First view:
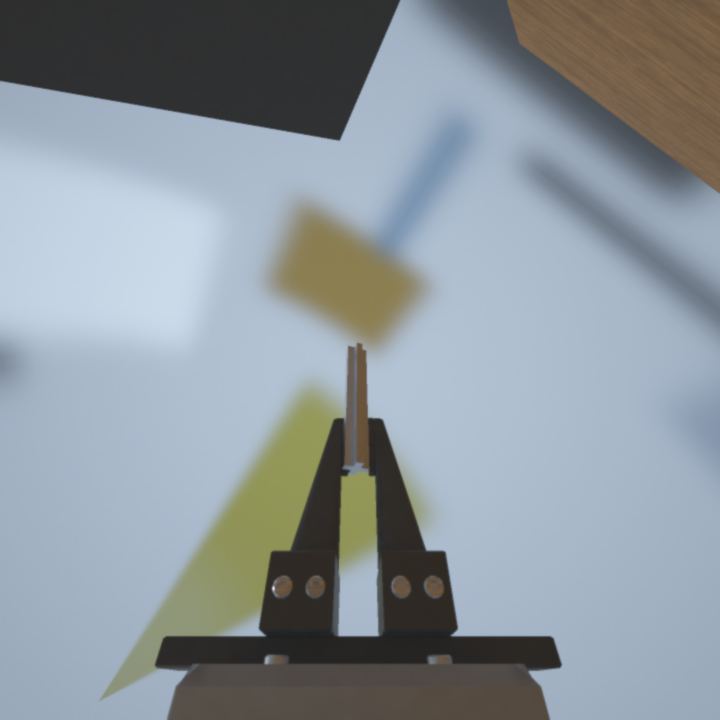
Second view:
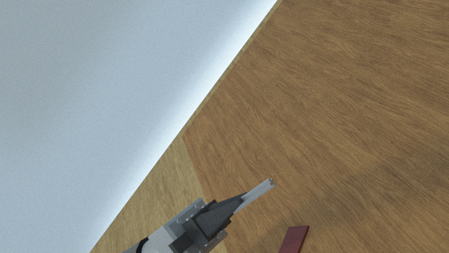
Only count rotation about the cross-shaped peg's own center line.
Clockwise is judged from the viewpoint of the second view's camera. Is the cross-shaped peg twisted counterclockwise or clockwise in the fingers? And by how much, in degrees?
counterclockwise, 20°
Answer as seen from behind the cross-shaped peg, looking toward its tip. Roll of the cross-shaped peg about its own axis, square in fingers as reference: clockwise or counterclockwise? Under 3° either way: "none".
clockwise
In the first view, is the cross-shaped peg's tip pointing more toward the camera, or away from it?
away
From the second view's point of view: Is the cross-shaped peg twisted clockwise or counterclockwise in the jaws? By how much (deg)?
counterclockwise, 20°
